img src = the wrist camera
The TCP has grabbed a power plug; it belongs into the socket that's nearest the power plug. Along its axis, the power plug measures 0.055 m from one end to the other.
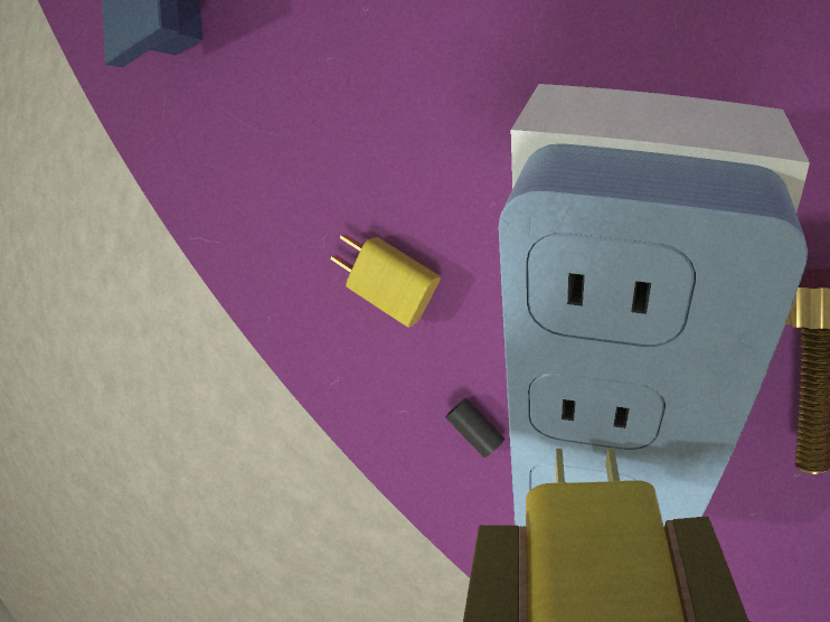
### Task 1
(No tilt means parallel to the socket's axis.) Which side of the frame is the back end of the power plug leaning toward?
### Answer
Right

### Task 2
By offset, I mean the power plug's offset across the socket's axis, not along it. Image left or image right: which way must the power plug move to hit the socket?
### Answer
Image right

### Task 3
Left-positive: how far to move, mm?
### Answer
-1 mm

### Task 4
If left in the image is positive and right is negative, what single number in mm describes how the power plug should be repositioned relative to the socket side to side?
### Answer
-1 mm

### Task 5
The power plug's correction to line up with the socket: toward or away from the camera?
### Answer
Toward

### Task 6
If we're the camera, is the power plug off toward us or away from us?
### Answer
away from us

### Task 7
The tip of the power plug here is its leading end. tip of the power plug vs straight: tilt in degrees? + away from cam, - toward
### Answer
+11°

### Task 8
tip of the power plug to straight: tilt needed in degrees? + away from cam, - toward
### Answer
-11°
